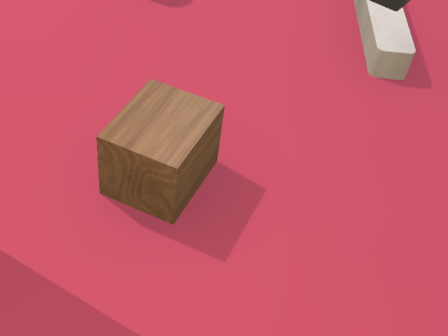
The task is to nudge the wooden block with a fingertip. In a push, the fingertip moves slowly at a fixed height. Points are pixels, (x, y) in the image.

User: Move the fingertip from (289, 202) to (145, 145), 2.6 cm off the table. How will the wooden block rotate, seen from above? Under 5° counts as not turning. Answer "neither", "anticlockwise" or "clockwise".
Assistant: clockwise
